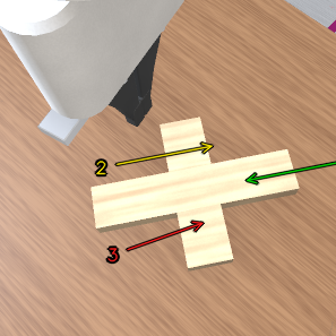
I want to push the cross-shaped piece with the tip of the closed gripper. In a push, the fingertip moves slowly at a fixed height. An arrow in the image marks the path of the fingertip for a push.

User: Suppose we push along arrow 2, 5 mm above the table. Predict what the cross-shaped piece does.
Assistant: It slides, and turns clockwise by about 35° (seen from above).
